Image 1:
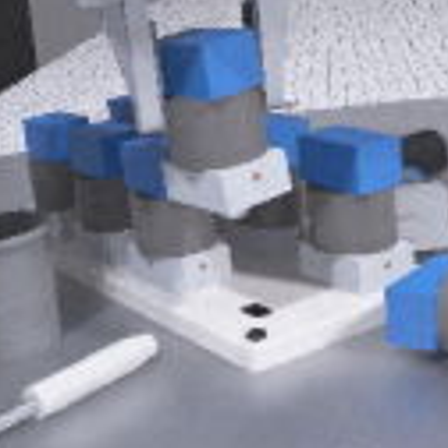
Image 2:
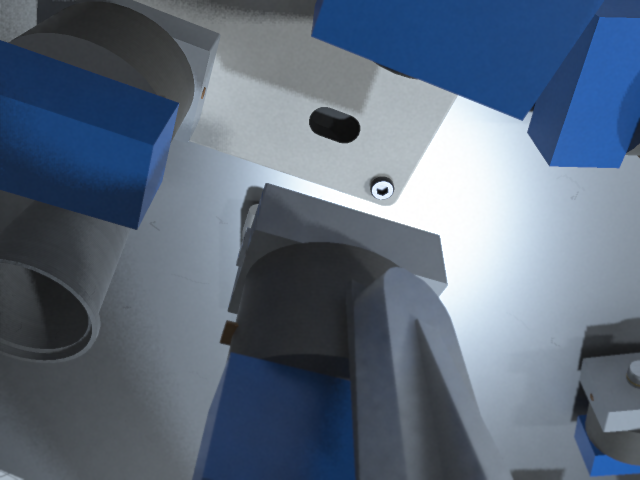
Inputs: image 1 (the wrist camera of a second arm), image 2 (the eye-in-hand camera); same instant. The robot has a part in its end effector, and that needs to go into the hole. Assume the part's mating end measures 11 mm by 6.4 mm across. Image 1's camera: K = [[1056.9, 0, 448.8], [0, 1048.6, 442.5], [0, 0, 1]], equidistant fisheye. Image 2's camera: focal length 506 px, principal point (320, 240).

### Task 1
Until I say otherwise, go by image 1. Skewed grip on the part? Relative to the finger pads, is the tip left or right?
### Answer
right
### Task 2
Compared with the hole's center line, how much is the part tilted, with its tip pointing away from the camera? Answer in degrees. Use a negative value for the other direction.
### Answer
3
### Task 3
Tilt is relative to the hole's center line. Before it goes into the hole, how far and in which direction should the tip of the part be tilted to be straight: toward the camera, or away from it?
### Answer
3° toward the camera
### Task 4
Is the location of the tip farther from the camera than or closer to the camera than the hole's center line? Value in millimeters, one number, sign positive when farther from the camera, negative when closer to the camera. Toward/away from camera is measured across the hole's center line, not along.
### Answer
-4.7
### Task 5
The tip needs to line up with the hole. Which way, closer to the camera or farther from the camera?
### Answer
farther
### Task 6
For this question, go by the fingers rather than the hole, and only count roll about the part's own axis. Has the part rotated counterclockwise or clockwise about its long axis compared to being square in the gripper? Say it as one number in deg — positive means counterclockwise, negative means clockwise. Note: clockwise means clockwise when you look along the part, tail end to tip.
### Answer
19
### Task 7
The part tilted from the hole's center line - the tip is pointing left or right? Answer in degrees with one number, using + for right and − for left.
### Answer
5
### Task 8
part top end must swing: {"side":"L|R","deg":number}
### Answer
{"side":"R","deg":5}
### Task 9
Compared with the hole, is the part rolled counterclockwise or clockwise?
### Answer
counterclockwise
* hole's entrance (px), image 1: (256, 310)
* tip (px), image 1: (232, 212)
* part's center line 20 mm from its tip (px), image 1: (217, 140)
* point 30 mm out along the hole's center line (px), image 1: (244, 206)
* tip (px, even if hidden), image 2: (336, 229)
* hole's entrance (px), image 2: (334, 125)
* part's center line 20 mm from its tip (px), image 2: (331, 320)
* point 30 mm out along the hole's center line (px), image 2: (334, 202)
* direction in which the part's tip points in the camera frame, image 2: [0.06, -0.69, 0.72]
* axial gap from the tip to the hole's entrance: 30.1 mm
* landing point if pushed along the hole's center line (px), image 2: (336, 148)
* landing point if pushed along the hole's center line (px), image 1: (245, 318)
